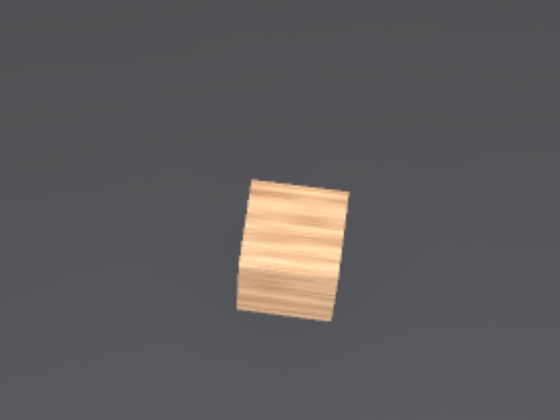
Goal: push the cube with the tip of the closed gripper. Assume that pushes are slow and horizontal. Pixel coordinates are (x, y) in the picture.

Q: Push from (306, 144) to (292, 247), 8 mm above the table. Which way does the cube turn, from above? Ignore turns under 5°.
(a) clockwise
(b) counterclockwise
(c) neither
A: c
